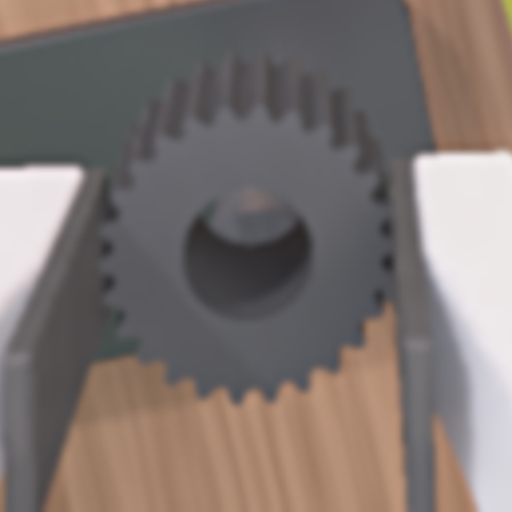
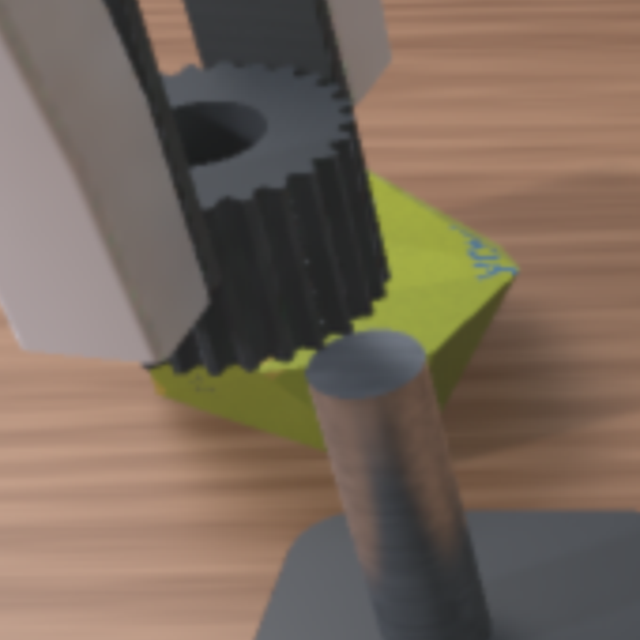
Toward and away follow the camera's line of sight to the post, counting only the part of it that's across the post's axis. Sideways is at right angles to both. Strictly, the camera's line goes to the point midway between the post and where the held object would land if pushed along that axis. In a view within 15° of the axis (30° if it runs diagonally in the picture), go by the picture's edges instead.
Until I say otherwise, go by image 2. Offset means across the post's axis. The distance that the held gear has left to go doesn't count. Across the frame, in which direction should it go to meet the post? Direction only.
right
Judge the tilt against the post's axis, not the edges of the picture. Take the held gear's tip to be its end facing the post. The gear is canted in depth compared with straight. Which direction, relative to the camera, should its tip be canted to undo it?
Away from the camera
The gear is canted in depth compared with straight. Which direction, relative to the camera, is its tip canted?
Toward the camera
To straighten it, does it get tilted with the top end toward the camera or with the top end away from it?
Top toward
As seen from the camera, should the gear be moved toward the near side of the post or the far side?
near
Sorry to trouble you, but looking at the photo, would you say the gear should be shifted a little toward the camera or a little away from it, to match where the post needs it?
toward
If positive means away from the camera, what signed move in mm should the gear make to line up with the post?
-5.6 mm
